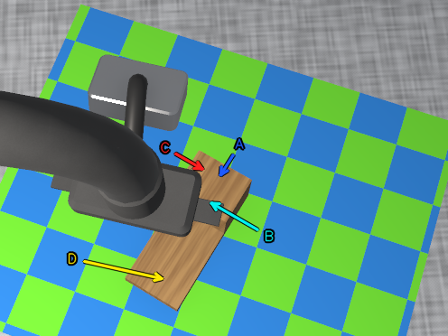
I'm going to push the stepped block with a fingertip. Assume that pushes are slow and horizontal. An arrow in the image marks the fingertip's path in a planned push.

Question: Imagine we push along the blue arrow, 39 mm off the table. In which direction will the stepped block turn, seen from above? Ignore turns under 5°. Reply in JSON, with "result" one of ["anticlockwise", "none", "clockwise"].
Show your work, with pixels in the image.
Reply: The push goes from (233, 155) to (220, 174).
In the image, it goes mostly down.
The center of mass is at (201, 211). Projected to the push's height, it's at (201, 205).
The push's line passes through the center of mass.
Pushing down, through the center of mass, slides it with almost no turn.
Answer: {"result": "none"}
